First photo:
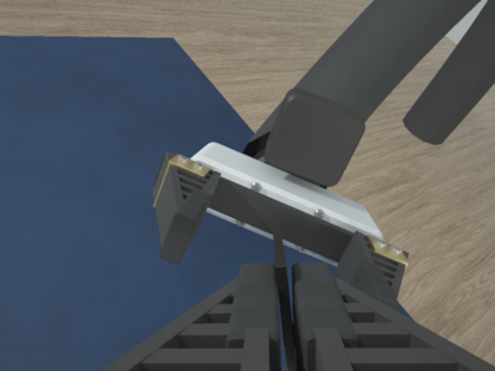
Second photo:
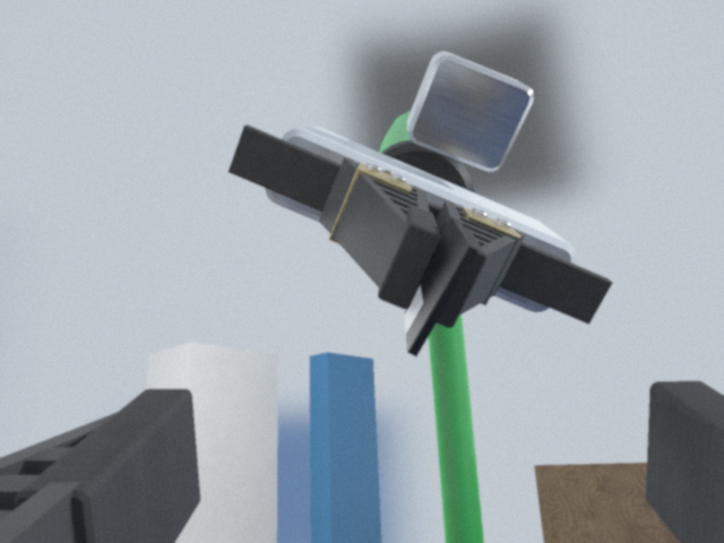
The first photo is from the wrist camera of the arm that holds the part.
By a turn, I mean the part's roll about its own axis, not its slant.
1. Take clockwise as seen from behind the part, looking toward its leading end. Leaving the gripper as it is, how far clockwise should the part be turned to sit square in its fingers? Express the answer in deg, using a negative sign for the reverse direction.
4
